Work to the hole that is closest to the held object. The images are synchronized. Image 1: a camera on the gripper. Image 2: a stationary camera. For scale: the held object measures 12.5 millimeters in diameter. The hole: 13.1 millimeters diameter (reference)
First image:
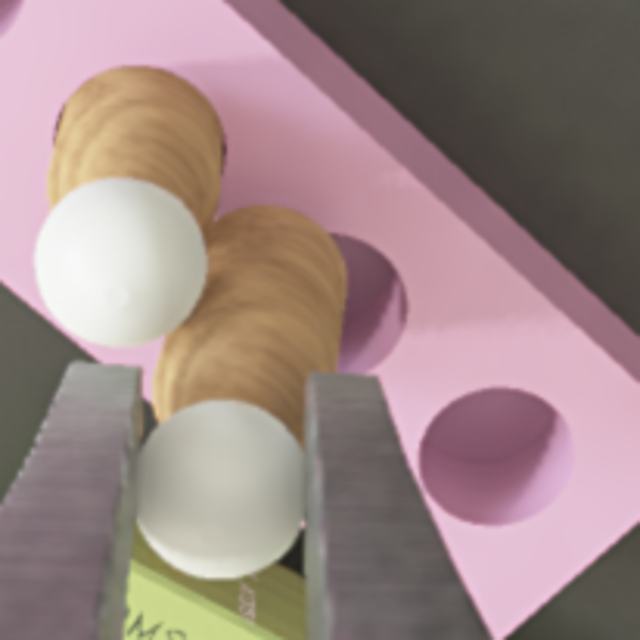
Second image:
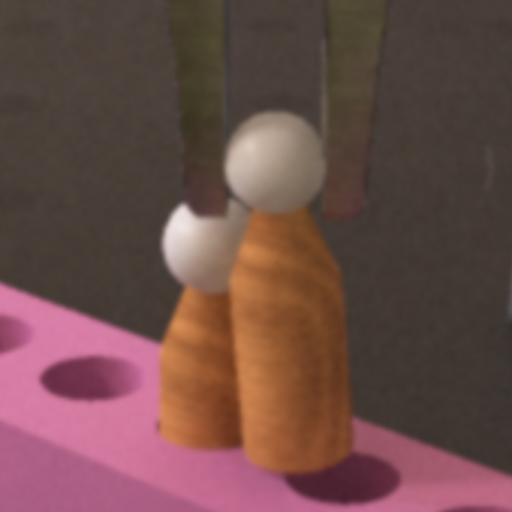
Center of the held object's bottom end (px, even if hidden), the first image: x=267, y=277
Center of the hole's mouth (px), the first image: x=325, y=309
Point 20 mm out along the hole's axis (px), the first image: x=333, y=424
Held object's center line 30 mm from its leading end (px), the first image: x=228, y=456
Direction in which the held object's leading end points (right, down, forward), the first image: [0.03, -0.45, 0.89]
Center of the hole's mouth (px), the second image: x=342, y=477
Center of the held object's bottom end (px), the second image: x=299, y=450
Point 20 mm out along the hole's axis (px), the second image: x=344, y=310
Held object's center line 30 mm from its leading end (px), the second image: x=278, y=200
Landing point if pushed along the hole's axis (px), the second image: x=299, y=463
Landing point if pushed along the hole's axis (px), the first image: x=267, y=269
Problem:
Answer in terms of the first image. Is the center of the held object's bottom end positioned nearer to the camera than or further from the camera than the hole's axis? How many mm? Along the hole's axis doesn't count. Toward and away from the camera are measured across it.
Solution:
Nearer, 3.6 mm
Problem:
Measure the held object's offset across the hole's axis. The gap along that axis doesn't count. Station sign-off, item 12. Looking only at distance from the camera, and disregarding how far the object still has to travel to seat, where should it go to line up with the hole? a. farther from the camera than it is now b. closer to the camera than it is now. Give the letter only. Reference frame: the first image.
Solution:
a
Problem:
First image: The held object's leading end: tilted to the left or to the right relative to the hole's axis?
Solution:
Right
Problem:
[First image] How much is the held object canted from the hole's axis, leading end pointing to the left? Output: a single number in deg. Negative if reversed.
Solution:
-5
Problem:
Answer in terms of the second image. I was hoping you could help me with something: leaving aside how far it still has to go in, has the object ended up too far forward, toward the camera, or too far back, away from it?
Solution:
back
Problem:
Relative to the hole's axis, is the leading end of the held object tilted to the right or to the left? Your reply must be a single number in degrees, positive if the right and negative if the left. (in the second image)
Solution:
5
